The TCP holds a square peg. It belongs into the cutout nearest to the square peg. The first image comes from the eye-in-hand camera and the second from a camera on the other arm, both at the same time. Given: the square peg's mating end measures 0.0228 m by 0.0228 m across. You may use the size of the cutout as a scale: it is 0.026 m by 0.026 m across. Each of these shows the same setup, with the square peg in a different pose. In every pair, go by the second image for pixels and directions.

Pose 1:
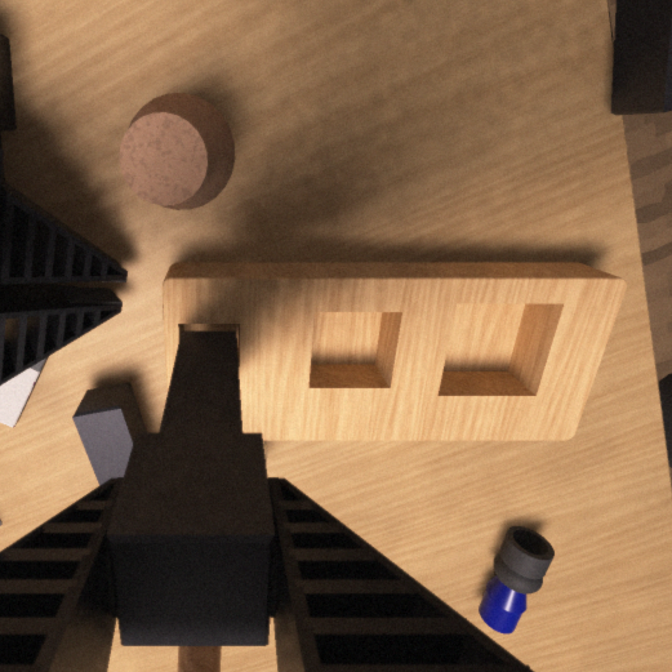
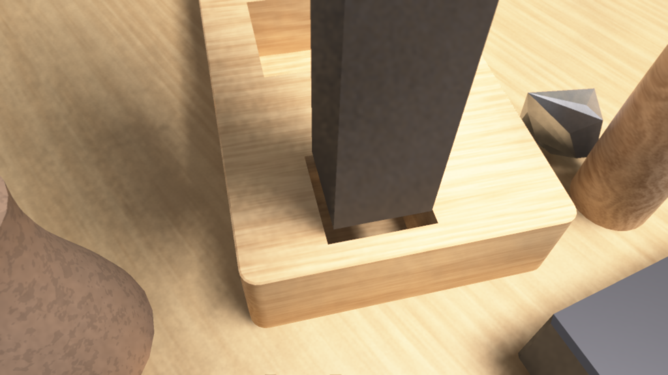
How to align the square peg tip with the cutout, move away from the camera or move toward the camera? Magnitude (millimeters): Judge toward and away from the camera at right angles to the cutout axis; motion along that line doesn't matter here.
0.0 mm

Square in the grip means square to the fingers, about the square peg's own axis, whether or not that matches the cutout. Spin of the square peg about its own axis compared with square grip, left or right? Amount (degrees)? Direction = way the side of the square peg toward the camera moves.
0°

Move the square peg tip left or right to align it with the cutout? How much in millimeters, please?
0.0 mm

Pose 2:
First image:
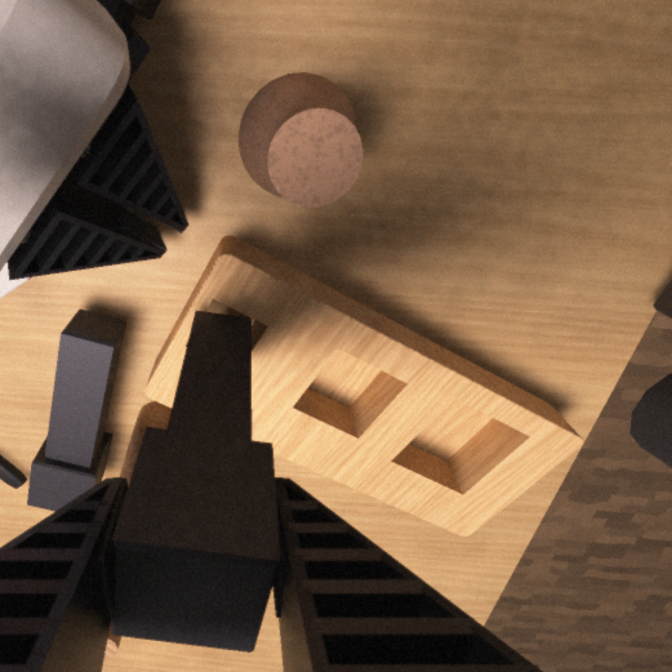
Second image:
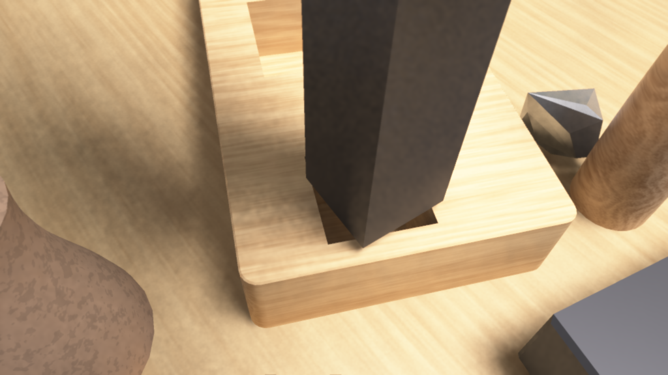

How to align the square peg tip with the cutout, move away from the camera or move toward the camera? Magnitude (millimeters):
2.1 mm away

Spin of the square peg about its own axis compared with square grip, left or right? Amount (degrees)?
7° left

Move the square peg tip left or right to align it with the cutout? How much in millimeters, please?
1.2 mm left

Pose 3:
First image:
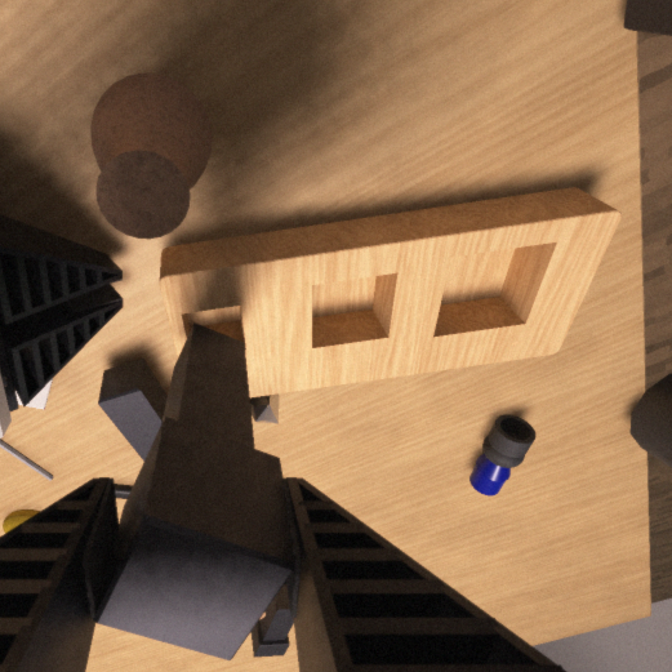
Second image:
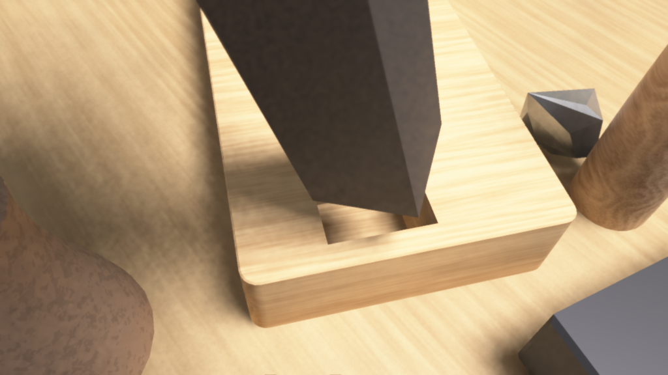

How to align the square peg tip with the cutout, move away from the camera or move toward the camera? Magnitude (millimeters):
3.1 mm away

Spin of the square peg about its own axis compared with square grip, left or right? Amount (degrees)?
24° left

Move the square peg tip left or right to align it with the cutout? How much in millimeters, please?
1.5 mm left
